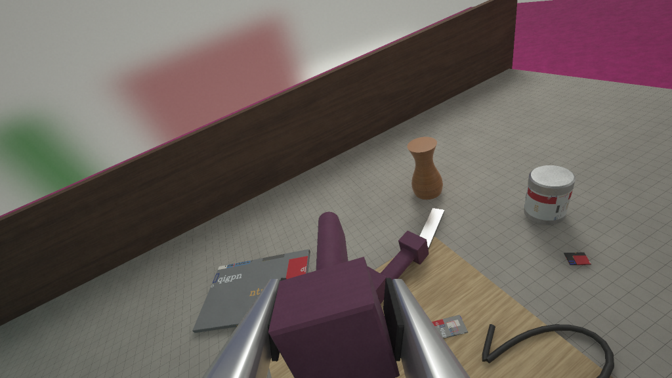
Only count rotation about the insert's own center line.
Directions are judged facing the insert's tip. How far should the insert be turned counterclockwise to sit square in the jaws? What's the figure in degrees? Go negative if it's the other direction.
18

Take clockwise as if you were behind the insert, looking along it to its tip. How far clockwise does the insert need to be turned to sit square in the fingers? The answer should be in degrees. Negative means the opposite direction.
18

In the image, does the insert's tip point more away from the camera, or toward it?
away

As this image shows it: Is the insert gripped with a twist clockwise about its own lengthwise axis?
no
